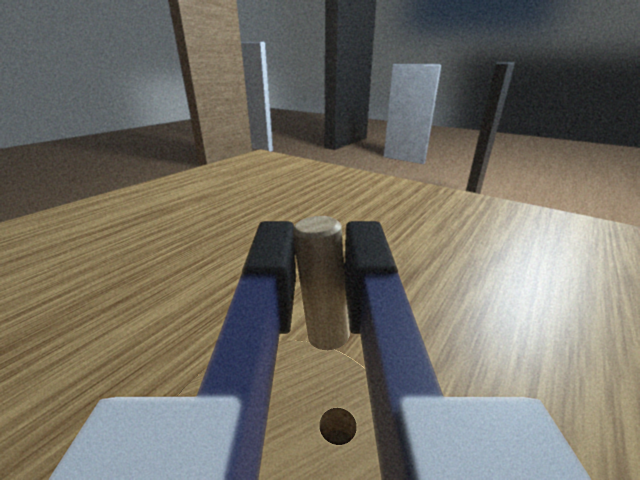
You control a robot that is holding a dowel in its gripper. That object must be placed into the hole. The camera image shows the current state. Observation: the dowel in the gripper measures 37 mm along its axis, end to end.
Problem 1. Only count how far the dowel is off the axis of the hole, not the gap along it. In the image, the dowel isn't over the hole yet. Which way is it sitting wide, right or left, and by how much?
Left, 3.8 mm

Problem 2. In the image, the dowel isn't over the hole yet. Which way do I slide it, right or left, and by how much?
Right, 3.8 mm

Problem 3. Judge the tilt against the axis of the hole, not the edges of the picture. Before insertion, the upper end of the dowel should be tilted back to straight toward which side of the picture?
Right

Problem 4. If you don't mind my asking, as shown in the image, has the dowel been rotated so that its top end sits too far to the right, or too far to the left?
Its top end sits 6° too far to the left.

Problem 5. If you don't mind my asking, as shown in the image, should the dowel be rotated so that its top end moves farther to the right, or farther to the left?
Its top end should move 6° farther to the right.

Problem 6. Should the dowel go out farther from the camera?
No

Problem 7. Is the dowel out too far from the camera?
Yes

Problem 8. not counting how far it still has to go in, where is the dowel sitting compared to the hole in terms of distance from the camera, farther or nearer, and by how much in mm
farther, 4.1 mm

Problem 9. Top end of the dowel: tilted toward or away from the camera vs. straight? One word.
away

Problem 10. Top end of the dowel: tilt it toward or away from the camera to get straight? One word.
toward
